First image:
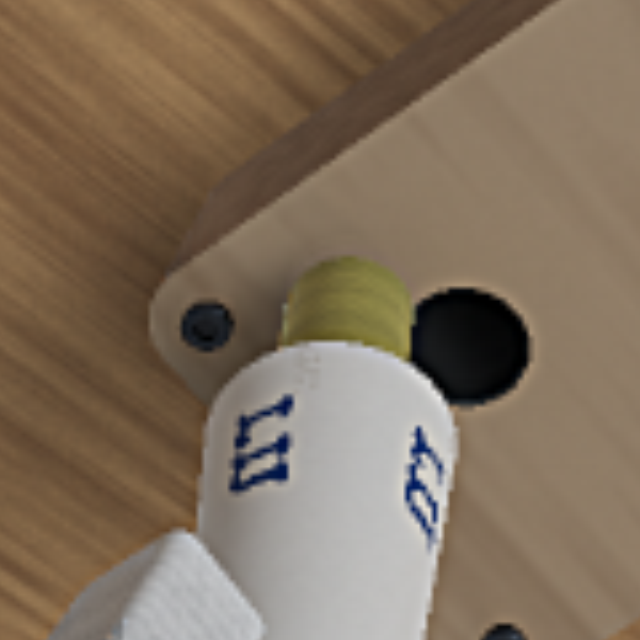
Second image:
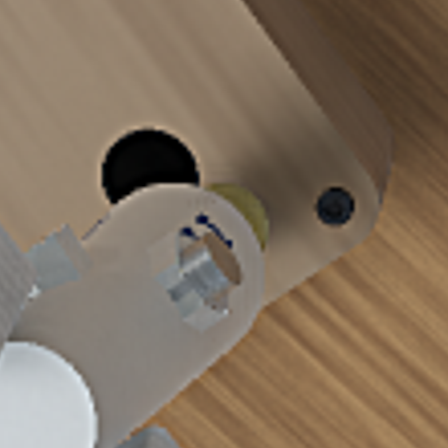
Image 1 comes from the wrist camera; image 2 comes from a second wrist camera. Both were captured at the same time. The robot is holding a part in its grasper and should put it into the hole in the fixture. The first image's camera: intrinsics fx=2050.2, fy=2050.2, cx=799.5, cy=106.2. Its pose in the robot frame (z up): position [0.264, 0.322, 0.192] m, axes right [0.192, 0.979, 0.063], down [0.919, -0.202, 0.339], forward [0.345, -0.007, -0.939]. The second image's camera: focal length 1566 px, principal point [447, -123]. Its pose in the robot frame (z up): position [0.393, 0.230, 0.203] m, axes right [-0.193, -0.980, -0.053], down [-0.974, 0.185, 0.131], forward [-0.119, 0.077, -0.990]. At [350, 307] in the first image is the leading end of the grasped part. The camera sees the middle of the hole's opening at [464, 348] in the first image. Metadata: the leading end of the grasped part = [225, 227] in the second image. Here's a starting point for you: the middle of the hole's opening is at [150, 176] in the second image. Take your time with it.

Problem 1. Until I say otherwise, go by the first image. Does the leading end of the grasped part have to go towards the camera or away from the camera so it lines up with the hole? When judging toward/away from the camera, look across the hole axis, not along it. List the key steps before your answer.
The first image: tip at [350, 307], hole at [464, 348]
The second image: tip at [225, 227], hole at [150, 176]
Let g be the gap along the axis, d the offset away from the first image's camera, and s the offset to the right in the first image
s ≈ -10.6 mm
In the first image it looks -1.7 mm out along the axis: 0.45 g + 0.89 d + 0.06 s = -1.7
In the second image it looks -0.4 mm out along the axis: 0.39 g - 0.87 d + 0.32 s = -0.4
Solving: g = 2.4 mm, d = -2.4 mm
=> Away

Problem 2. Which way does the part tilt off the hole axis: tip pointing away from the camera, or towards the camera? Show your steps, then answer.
If it were straight, the part would be seen about 27° from end-on
It's seen about 32° from end-on
Its tail end leans 32 - 27 = 5° away from the camera, so its tip points towards the camera
=> Towards

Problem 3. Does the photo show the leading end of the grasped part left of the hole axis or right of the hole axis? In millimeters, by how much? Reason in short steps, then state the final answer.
Tip at [350, 307], hole at [464, 348]
Gap along the axis ≈ 2.2 mm
Pushed straight in, it lands at [354, 296]
Its miss has a component of 119.5 px left
Scale that way ≈ 11.29 px/mm
Offset = 119.5 / 11.29 = 10.6 mm
=> 10.6 mm left

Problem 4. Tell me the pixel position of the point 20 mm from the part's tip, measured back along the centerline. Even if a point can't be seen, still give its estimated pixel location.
[332, 440]

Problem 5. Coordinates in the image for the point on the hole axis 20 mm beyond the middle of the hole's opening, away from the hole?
[441, 458]

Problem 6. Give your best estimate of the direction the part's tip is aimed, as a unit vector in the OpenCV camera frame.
[-0.12, -0.44, 0.89]

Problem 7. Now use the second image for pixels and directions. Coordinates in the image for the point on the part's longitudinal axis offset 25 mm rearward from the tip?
[163, 285]

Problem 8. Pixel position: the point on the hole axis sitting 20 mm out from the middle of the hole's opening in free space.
[105, 236]

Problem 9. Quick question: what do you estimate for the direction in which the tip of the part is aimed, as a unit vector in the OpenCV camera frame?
[0.11, -0.02, 0.99]

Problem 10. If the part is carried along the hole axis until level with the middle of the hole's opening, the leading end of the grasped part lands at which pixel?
[228, 221]

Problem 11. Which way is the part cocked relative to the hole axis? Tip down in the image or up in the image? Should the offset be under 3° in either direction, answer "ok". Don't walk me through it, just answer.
Down

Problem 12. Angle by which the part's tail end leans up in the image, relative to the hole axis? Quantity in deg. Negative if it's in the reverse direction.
7
